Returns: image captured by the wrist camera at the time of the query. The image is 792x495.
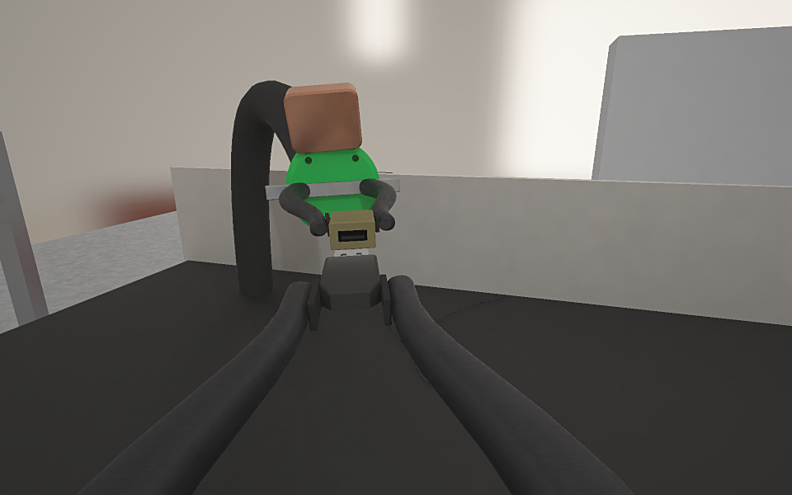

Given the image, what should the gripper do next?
It's lined up and straight, so guide it straight in.
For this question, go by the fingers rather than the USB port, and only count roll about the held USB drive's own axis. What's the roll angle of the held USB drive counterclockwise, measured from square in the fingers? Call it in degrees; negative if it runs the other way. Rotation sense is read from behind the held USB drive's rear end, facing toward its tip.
0
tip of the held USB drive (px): (351, 255)
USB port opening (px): (352, 235)
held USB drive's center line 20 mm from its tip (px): (351, 275)
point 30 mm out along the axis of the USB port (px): (351, 258)
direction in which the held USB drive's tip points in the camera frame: [-0.09, -0.29, 0.95]
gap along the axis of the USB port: 27 mm
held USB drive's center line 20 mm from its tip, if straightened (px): (351, 274)
